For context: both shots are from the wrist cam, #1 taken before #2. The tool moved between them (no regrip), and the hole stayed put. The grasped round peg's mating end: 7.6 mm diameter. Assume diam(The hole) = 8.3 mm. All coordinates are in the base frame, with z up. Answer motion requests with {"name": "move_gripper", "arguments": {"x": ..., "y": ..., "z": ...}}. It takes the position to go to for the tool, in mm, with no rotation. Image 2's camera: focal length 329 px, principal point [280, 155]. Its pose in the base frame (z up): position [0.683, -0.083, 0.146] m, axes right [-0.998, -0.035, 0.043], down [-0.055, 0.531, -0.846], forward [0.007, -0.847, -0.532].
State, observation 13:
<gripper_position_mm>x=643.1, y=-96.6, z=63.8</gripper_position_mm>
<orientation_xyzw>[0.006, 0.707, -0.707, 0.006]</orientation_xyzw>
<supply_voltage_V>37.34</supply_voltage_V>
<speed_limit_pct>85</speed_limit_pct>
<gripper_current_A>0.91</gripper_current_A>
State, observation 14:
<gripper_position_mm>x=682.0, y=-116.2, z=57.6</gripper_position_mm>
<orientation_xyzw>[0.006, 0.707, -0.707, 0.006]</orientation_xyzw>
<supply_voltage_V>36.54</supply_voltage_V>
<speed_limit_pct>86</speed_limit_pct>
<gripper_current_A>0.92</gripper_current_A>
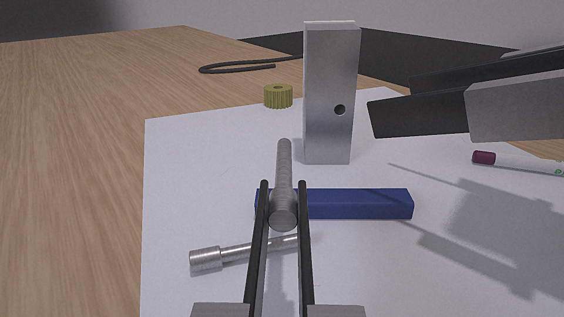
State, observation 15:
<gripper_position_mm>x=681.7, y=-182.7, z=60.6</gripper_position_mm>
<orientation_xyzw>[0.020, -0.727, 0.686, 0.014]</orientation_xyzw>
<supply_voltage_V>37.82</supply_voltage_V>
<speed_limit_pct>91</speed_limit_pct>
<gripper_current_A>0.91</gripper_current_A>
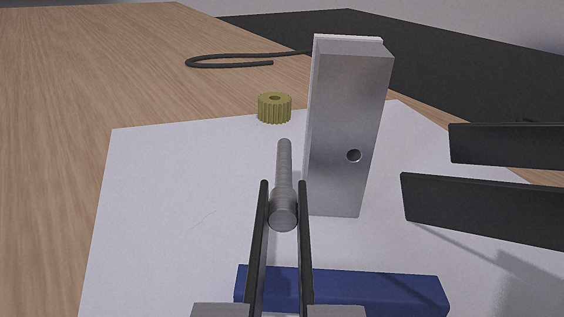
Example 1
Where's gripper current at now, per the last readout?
0.91 A
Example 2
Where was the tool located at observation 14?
x=682.0, y=-116.2, z=57.6
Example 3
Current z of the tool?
60.6 mm
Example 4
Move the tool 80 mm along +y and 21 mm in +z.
{"name": "move_gripper", "arguments": {"x": 681.7, "y": -102.7, "z": 81.6}}
